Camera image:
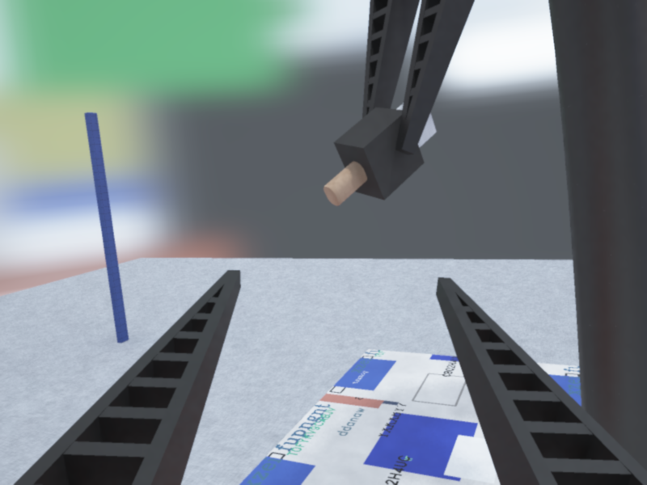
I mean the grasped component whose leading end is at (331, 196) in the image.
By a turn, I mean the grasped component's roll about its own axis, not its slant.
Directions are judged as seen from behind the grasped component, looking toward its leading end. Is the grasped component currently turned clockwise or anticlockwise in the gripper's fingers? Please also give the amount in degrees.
Anticlockwise, 14 degrees
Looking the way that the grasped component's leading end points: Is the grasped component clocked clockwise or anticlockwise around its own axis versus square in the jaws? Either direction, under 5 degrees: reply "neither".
Anticlockwise
